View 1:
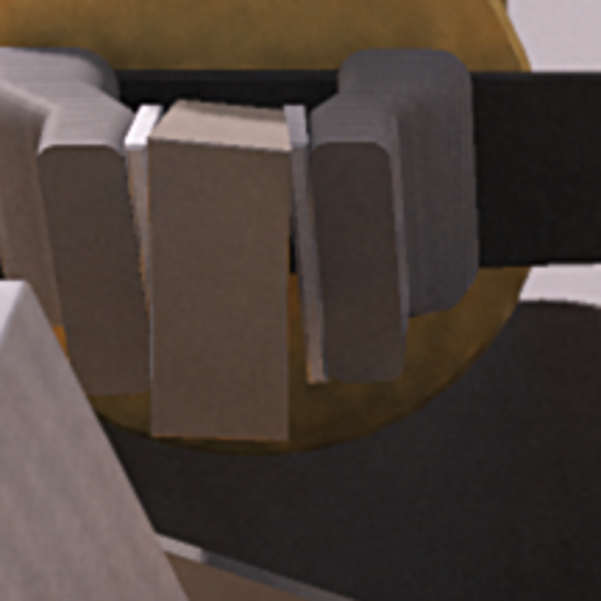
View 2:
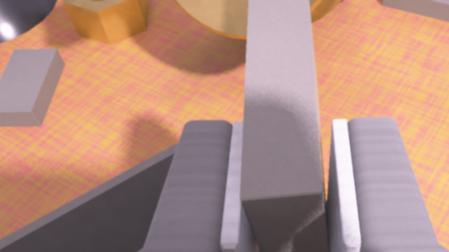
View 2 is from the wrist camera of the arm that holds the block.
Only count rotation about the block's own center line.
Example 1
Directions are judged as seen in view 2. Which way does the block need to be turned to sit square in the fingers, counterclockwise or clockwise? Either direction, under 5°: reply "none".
Clockwise
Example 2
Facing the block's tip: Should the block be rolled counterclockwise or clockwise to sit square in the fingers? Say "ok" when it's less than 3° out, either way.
Counterclockwise
